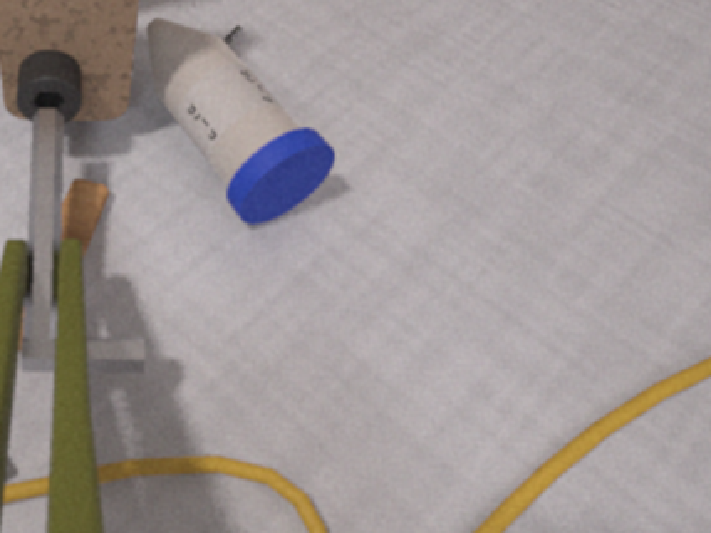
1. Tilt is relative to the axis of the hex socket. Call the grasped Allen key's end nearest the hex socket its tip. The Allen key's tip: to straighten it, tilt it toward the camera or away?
Away, by 7°.
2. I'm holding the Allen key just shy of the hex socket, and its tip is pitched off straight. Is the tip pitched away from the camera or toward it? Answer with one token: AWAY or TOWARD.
TOWARD
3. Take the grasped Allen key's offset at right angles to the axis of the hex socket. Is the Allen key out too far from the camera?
Yes
